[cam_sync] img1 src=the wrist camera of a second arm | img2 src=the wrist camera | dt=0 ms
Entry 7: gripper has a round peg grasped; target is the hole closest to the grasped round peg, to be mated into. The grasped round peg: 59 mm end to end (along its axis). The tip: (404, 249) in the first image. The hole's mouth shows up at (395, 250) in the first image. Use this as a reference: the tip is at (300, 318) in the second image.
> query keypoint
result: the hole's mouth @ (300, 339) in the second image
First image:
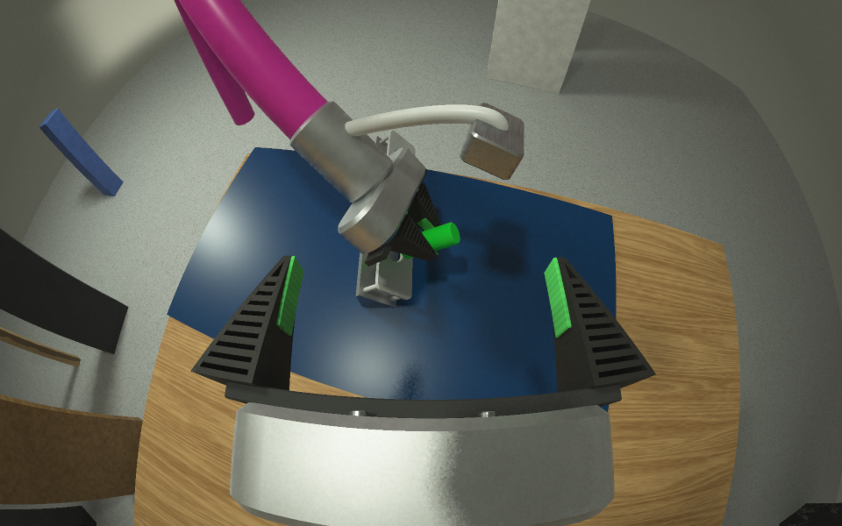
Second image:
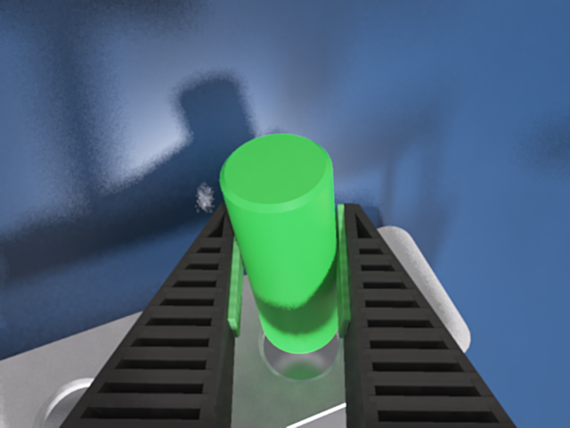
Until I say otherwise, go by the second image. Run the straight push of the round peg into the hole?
Not yet. Tilt the round peg's back end 4° right and 7° closer to the camera, pivoting on its tip. Move the round peg 2.2 mm closer to the camera. Then guide it straight in.
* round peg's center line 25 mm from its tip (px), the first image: (425, 242)
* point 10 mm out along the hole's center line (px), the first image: (402, 247)
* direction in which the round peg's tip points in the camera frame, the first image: [-0.84, 0.24, 0.48]
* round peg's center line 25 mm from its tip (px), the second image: (292, 267)
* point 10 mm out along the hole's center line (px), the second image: (300, 327)
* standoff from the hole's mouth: 11.2 mm
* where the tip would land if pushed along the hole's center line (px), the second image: (301, 332)
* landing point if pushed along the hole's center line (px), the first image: (396, 252)

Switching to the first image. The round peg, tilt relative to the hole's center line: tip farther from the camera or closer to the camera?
closer

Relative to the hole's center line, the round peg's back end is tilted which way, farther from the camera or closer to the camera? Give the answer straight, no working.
farther
